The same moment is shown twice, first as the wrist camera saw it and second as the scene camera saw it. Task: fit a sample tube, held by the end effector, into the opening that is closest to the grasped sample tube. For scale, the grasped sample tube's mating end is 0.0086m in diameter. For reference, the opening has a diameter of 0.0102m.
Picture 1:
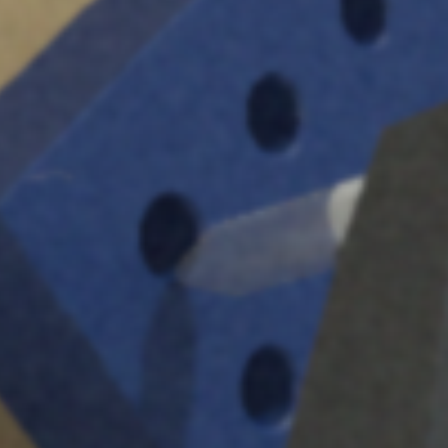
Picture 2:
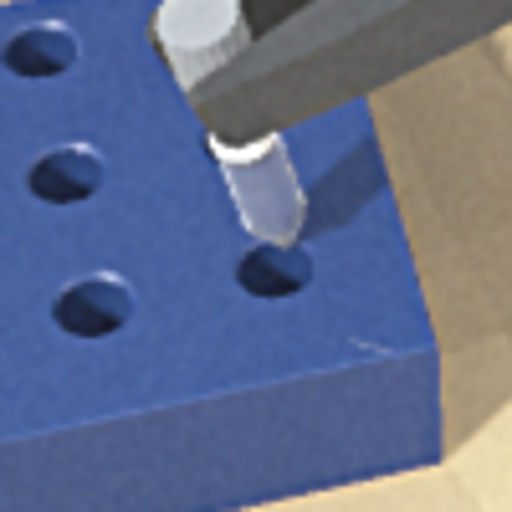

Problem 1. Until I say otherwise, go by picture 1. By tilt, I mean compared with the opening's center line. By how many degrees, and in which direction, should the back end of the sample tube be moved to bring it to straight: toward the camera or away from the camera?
5°, toward the camera
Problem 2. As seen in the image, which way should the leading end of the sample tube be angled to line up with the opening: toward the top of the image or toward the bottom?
top
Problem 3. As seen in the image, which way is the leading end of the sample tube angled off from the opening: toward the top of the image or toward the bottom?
bottom
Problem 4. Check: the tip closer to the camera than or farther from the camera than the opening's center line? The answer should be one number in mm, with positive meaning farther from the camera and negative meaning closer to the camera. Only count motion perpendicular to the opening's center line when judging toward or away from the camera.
0.5
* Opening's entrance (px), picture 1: [173, 239]
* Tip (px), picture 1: [181, 274]
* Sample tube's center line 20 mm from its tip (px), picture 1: [309, 235]
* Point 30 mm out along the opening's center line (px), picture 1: [363, 225]
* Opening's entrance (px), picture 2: [276, 266]
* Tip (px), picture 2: [286, 241]
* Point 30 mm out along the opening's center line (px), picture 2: [263, 119]
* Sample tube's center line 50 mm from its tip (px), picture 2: [204, 33]
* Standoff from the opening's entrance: 0.4 mm
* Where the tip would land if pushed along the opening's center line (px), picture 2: [286, 243]
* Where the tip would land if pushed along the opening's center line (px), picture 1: [178, 274]
